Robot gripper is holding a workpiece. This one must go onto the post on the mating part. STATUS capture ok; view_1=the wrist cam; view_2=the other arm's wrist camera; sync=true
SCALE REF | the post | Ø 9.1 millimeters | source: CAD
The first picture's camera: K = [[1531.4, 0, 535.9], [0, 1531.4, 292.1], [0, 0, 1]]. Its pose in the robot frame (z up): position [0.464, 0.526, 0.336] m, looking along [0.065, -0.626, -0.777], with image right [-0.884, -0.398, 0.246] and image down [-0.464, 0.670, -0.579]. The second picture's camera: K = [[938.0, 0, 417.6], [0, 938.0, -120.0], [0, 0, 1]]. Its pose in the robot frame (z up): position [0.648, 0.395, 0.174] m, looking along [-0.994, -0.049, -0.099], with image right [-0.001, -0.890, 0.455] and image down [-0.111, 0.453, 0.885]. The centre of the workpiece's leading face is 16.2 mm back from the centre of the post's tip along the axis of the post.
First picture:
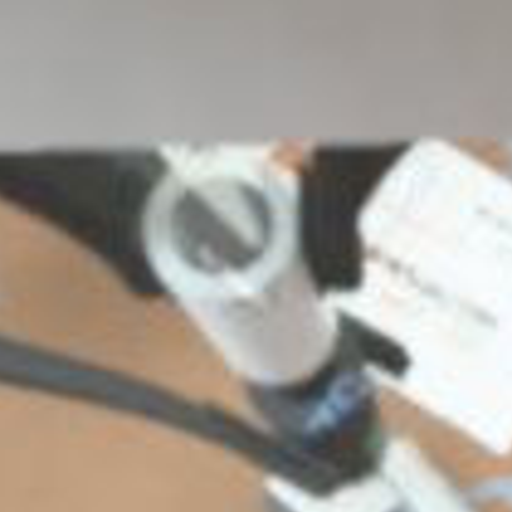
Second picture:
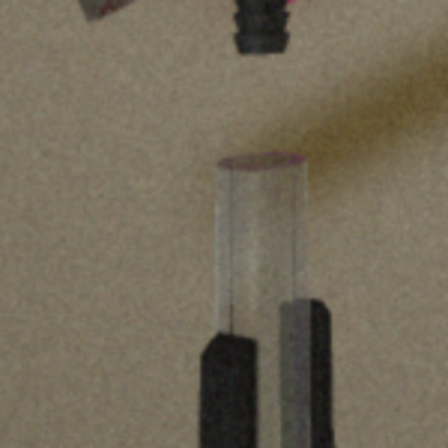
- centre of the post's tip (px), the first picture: [292, 352]
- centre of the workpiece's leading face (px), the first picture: [277, 326]
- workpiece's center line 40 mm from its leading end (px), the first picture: [226, 235]
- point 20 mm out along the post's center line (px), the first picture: [273, 319]
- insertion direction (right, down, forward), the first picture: [-0.05, 0.23, 0.97]
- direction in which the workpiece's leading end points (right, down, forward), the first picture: [-0.05, 0.23, 0.97]
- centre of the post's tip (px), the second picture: [261, 53]
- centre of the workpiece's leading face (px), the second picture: [261, 160]
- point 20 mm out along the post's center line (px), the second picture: [262, 186]
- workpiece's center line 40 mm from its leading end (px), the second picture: [263, 438]
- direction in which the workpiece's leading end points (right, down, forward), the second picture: [-0.02, -0.99, 0.11]
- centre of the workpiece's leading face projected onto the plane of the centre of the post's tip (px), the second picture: [261, 53]
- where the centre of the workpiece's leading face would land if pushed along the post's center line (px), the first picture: [292, 353]

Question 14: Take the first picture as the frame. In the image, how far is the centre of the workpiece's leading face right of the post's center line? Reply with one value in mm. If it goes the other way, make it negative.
0.0
